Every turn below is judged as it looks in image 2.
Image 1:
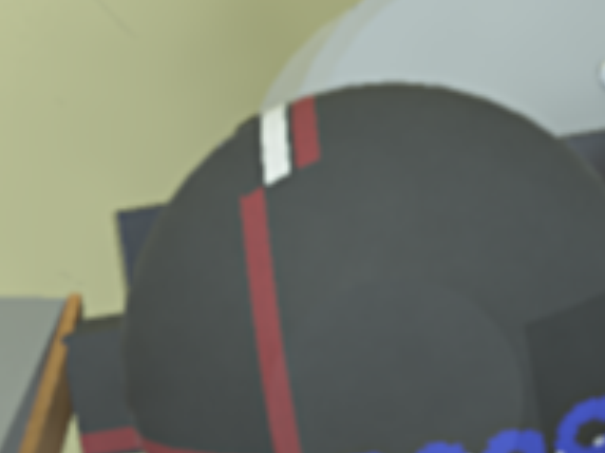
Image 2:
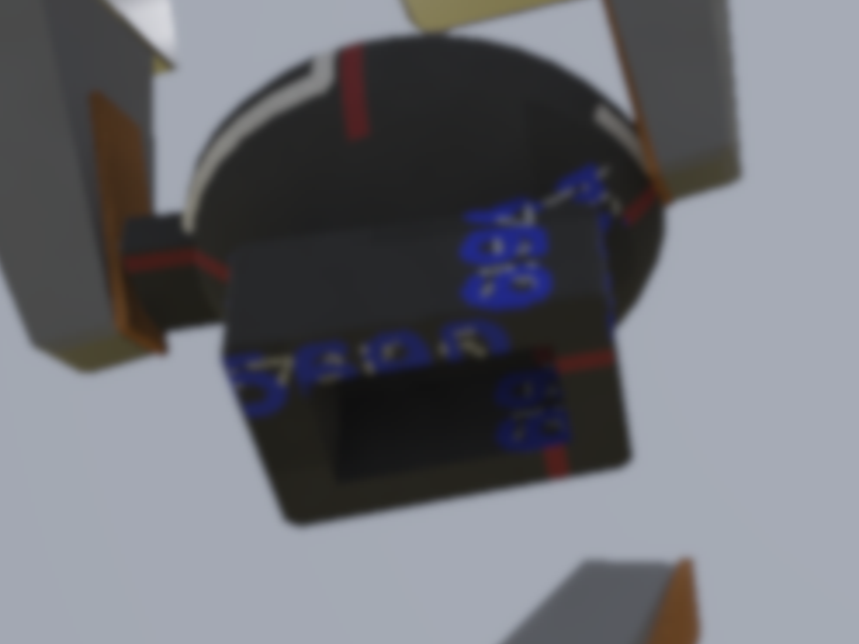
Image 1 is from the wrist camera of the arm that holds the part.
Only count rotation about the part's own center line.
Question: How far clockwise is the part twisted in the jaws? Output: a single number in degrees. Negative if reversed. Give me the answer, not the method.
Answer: +11
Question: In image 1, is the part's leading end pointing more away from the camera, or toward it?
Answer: away
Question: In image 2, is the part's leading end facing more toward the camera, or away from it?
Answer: toward
